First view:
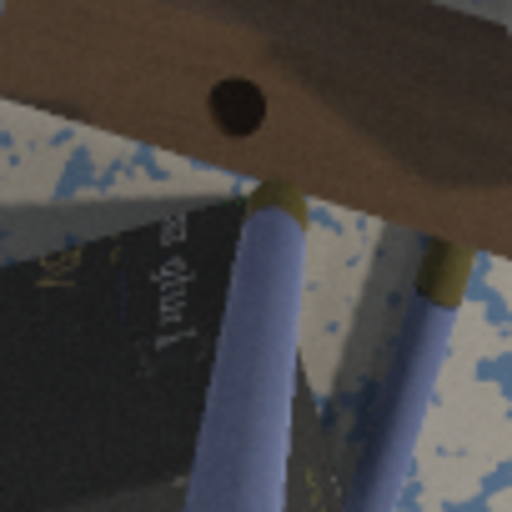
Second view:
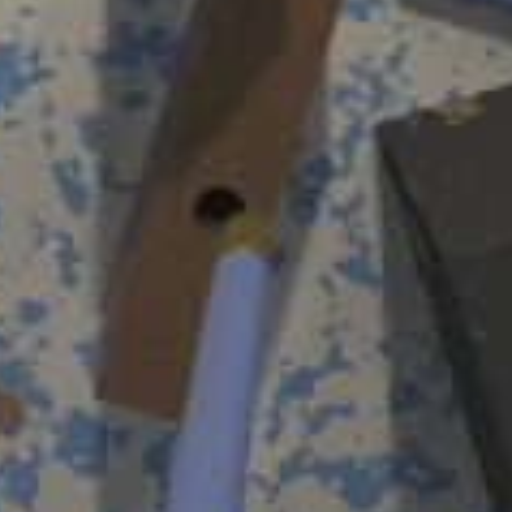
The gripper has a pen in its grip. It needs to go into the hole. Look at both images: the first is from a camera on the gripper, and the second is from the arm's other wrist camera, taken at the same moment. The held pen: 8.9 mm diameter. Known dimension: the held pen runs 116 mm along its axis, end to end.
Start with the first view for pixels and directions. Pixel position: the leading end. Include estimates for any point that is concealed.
(278, 208)
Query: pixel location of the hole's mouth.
(235, 107)
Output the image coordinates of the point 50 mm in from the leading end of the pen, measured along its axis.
(248, 405)
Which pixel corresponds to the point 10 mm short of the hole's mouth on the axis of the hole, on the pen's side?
(237, 141)
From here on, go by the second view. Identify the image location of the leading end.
(248, 234)
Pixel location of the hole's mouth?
(219, 212)
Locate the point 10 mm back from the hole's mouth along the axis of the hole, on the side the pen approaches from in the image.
(222, 237)
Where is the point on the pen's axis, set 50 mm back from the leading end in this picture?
(211, 465)
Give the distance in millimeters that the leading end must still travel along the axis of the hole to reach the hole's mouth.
20.8 mm
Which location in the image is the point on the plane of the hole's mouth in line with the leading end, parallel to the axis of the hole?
(239, 183)
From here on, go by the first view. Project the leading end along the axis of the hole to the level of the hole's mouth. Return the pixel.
(269, 131)
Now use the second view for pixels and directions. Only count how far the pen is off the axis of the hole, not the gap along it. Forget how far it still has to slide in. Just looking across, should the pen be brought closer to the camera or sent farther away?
farther away
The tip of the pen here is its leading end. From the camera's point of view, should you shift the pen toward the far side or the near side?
The far side
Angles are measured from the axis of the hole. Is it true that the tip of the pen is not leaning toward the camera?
No
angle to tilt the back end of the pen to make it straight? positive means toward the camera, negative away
+6°
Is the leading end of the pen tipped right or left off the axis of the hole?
Right
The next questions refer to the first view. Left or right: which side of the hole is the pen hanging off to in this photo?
right
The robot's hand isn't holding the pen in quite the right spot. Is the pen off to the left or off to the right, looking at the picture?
It's off to the right.
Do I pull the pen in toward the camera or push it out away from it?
Pull it in toward the camera, 4.2 mm.
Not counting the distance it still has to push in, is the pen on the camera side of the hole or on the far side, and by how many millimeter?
On the far side, 4.2 mm.
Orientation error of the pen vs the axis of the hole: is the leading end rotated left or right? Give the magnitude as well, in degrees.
Right, 6 degrees
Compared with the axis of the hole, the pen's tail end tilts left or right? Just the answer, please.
Left
